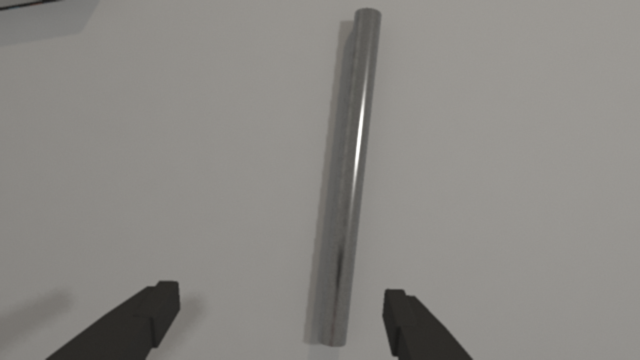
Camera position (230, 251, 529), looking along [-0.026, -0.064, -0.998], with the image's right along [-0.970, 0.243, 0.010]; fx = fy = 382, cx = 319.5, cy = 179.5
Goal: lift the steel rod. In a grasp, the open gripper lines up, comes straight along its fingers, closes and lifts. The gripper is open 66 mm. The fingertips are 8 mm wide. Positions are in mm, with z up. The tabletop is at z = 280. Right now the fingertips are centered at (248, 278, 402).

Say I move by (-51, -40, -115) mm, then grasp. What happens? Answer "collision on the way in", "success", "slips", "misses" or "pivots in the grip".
success

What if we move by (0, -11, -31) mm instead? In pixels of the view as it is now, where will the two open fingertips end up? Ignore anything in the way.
(201, 251) and (362, 257)
